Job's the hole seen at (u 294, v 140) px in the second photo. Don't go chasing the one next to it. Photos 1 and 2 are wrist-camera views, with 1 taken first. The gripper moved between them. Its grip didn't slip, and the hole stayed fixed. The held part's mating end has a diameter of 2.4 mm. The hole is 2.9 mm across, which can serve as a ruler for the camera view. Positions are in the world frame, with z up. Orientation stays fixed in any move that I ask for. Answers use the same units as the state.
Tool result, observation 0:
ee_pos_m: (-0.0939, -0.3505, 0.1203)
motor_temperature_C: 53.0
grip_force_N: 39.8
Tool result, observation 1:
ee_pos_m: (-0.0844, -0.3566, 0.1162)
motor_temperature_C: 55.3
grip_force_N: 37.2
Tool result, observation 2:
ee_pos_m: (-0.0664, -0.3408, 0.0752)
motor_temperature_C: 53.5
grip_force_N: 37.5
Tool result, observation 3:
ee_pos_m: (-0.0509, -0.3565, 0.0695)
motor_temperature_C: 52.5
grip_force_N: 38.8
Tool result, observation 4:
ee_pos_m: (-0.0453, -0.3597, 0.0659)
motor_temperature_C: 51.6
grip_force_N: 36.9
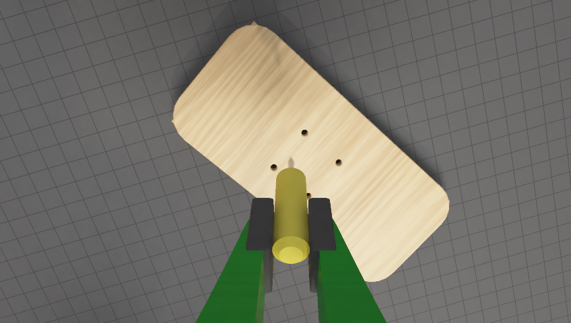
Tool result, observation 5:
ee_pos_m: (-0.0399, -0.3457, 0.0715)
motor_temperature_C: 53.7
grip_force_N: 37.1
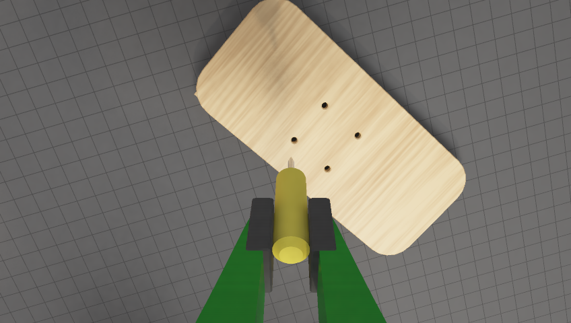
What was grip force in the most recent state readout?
37.1 N

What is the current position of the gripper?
(-0.0399, -0.3457, 0.0715)

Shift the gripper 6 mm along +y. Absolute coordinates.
(-0.0399, -0.3397, 0.0715)
